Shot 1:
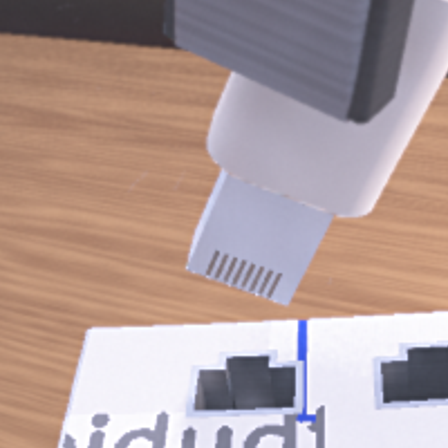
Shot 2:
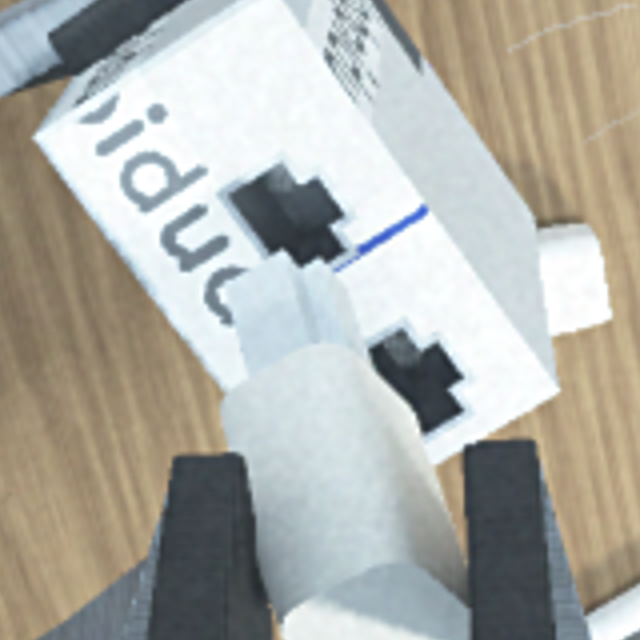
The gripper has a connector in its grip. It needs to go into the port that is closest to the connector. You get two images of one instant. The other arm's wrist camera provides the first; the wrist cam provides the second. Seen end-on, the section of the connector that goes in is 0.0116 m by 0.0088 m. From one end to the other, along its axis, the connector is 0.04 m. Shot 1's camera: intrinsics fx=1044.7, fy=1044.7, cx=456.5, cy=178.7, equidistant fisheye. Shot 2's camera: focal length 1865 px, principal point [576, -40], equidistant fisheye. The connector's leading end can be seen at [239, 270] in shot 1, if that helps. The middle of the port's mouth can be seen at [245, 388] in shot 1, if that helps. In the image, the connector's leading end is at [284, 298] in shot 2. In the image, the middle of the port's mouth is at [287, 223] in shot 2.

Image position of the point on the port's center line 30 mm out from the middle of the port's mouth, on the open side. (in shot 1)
[210, 178]

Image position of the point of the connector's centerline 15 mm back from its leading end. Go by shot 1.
[290, 163]

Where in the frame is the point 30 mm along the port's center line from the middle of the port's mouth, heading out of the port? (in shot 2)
[261, 339]

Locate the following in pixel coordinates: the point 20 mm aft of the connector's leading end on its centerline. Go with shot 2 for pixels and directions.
[330, 453]

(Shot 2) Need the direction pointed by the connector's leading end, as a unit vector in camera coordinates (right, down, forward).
[-0.31, -0.55, 0.77]

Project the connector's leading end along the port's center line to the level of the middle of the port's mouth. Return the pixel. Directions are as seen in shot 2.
[297, 233]

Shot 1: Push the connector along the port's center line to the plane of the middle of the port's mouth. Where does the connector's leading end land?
[258, 386]

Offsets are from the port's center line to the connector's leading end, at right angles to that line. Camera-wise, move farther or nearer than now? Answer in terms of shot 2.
Nearer

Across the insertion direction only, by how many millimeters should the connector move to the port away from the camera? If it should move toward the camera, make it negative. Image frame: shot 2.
-0.9 mm

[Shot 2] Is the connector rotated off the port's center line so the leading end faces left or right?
left

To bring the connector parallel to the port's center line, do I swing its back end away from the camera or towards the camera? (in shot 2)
towards

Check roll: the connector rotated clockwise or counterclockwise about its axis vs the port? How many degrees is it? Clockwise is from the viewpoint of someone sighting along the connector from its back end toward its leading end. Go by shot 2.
2 degrees clockwise

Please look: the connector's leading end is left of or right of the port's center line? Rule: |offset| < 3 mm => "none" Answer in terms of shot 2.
none

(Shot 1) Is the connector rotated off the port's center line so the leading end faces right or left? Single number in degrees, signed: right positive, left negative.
-26
